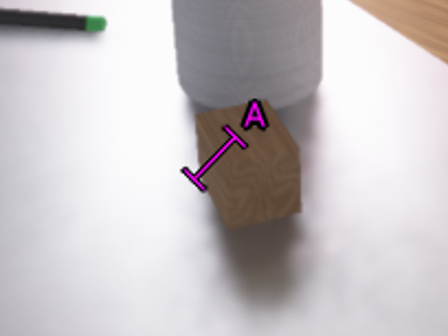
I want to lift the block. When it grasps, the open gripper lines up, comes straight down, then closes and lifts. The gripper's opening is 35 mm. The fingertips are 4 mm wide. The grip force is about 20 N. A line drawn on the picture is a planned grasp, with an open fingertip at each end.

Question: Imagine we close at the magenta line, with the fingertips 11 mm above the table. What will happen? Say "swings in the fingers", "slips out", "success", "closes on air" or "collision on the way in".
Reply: slips out
